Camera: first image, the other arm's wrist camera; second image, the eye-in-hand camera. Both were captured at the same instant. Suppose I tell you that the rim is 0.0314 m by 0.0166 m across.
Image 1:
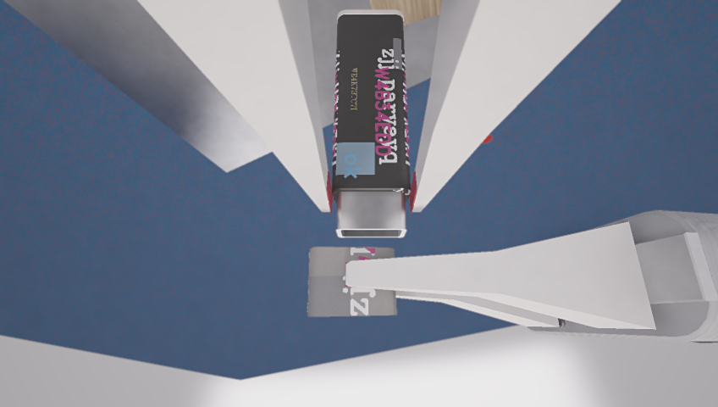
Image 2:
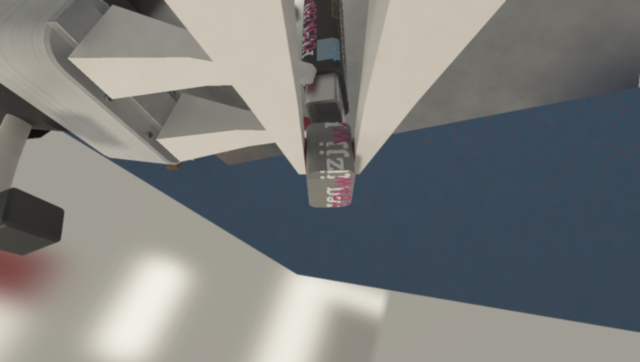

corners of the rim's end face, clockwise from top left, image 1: (335, 229), (407, 229), (403, 237), (338, 237)
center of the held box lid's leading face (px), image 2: (328, 145)
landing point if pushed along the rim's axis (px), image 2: (327, 132)
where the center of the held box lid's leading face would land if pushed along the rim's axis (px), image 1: (351, 233)
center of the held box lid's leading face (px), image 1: (351, 250)
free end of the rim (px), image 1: (371, 233)

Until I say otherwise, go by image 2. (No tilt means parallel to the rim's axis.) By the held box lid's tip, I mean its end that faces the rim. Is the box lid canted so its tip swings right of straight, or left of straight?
Left

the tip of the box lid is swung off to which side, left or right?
left

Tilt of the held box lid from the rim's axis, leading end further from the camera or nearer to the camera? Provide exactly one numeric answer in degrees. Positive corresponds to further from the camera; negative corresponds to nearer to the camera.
1.2

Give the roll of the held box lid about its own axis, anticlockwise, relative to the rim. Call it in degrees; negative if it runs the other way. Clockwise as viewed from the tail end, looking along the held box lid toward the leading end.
-10.1

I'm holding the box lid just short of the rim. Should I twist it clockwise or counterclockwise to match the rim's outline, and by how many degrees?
Counterclockwise, 10.1 degrees.
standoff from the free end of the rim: 0.8 cm
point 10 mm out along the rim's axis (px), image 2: (327, 137)
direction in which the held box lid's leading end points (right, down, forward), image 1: [-0.02, -0.96, 0.29]
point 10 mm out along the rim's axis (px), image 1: (371, 254)
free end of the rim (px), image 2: (326, 121)

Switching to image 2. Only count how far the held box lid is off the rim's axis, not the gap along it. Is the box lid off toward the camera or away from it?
away

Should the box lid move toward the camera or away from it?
toward

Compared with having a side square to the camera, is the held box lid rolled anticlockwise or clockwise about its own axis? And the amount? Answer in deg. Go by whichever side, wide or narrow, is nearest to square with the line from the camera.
clockwise, 2.4°
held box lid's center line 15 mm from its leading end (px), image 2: (329, 168)
